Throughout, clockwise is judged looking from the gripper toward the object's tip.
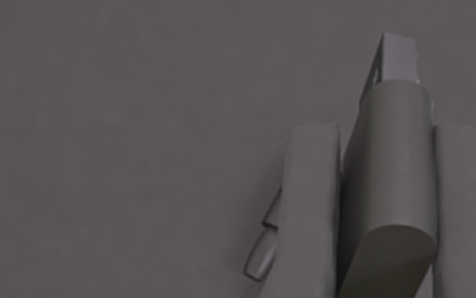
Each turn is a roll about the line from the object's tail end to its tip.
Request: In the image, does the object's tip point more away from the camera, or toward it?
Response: Away

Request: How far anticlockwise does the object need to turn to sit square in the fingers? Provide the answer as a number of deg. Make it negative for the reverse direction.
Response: 15
